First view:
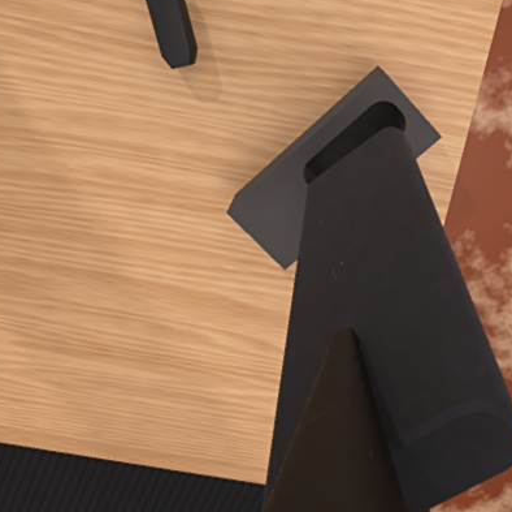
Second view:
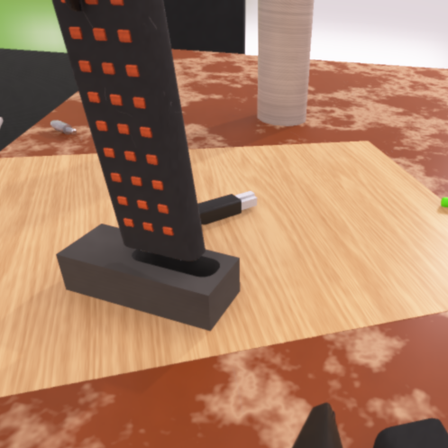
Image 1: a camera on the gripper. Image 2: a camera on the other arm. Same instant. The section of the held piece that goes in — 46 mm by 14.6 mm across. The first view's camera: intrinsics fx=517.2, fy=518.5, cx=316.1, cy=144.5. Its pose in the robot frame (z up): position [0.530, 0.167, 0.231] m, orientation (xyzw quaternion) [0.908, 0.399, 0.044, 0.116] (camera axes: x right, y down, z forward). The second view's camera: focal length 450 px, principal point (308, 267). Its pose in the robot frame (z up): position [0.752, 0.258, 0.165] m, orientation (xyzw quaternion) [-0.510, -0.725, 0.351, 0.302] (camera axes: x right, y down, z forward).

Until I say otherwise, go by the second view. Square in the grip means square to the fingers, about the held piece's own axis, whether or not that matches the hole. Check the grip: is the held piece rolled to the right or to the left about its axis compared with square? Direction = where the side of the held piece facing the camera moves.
Right
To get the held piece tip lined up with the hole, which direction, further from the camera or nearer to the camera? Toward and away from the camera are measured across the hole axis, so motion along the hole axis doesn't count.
Further
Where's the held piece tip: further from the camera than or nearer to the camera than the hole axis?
Nearer
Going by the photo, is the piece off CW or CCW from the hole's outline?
It's off 4° CW.
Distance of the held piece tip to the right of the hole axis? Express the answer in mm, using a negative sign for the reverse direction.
-5
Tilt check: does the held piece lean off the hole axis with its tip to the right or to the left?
Right
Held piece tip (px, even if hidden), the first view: (357, 168)
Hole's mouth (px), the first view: (353, 149)
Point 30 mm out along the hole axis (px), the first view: (358, 170)
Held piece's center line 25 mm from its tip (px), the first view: (359, 194)
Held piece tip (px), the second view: (164, 247)
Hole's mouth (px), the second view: (175, 259)
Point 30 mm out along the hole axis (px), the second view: (170, 210)
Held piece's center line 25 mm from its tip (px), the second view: (154, 205)
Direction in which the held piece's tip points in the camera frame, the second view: [0.01, 0.81, 0.59]
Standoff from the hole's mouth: 10 mm
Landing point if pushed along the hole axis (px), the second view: (166, 263)
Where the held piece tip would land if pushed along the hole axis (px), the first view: (355, 161)
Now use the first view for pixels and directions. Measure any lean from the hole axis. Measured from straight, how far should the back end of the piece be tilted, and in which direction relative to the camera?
4°, toward the camera
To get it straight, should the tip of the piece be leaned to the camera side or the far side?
Lean it 4° to the far side.
